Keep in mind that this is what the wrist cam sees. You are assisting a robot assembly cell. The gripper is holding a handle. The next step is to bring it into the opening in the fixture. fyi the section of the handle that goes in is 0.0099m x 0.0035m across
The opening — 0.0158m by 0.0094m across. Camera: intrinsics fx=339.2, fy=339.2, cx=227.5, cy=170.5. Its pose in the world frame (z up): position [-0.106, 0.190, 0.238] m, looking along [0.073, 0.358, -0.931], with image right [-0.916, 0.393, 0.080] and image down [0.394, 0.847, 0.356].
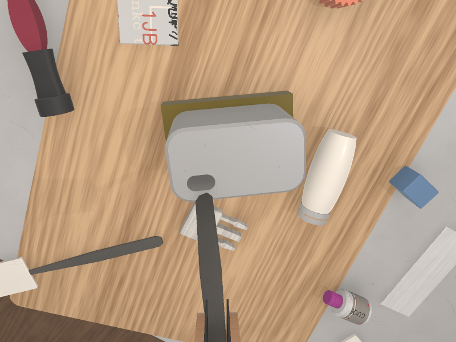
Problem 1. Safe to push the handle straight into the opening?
No. Swing the handle's tail end 2.2° left and 11.0° toward the camera, pivoting on its leading end. Roll it 17.6° clockwise, as seen from its tail end. Shift the handle 7.5 mm toward the camera. Then slide it straight in.
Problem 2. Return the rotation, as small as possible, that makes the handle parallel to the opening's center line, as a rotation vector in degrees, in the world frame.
[11, -2, 0]
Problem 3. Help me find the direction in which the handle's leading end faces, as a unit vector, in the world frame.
[-0.04, -0.19, -0.98]
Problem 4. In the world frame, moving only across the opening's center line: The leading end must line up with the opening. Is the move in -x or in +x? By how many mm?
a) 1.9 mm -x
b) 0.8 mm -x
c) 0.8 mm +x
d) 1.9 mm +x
a
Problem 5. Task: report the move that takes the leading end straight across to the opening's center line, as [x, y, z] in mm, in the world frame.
[-1.9, -7.4, 0.0]
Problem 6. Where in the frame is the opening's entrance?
[201, 182]
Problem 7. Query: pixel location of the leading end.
[203, 195]
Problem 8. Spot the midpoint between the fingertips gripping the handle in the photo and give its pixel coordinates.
[217, 325]
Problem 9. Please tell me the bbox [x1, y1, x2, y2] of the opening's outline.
[186, 174, 215, 191]
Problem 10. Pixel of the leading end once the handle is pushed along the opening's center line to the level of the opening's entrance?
[203, 195]
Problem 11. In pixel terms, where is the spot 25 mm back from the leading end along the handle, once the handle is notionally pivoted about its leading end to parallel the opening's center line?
[204, 216]
